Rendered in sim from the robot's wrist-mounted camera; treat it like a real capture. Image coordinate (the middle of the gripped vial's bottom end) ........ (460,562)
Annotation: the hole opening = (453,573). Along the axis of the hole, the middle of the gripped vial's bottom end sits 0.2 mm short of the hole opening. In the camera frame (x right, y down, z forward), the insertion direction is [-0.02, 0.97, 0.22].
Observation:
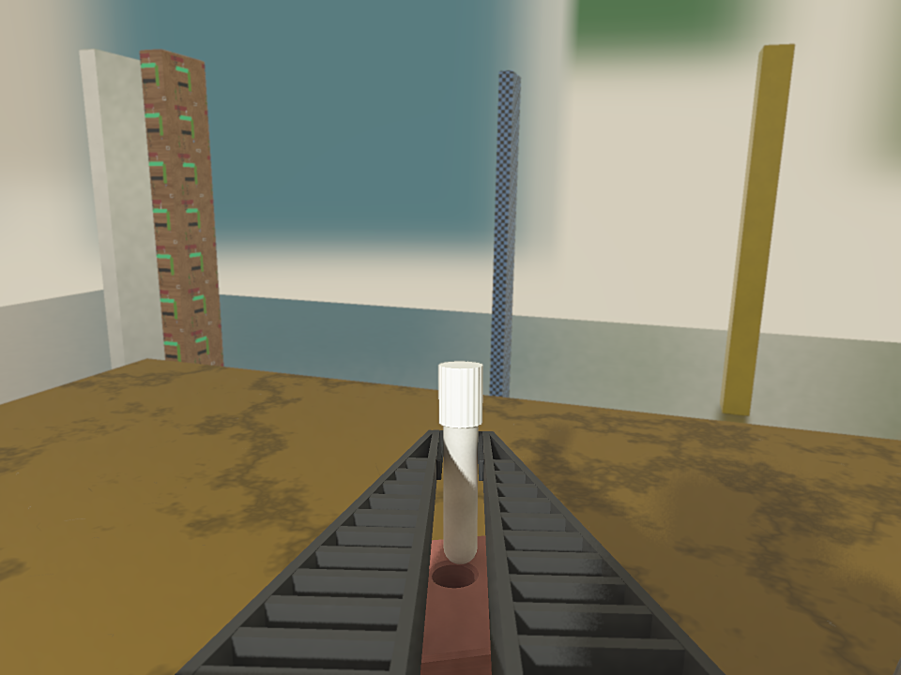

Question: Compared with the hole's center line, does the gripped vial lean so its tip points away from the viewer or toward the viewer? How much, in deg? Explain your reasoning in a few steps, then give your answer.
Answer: Tip at (460,562)
50 mm back along its center line: (460,371)
If it were straight, that would be at (464,376)
The difference has a component of 5.0 px away from the viewer
At about 1.1 px/mm, that's 5.0 / 1.1 = 4.5 mm
Its rear end leans asin(4.5 / 50) = 5° that way, so its tip points toward the viewer
Final answer: Toward, 5 degrees
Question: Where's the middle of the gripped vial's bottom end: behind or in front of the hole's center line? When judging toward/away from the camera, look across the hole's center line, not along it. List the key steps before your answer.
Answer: Tip at (460,562), hole at (453,573)
Gap along the axis ≈ 0.2 mm
Pushed straight in, it lands at (460,563)
Its miss has a component of 10.5 px away from the viewer
Scale that way ≈ 2.17 px/mm
Offset = 10.5 / 2.17 = 4.8 mm
Final answer: Behind
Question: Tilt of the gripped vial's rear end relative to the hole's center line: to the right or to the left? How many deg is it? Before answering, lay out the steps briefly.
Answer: Tip at (460,562)
50 mm back along its center line: (460,371)
If it were straight, that would be at (464,376)
The difference has a component of 3.4 px to the left
At about 4.08 px/mm, that's 3.4 / 4.08 = 0.8 mm
Its rear end leans asin(0.8 / 50) = 1° that way, so its tip points to the right
Final answer: Left, 1 degree
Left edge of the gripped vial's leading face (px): (452,562)
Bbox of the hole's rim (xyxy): [432, 561, 474, 585]
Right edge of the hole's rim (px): (474,574)
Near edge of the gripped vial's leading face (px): (460,565)
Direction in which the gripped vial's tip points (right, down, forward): [0.00, 0.99, 0.13]
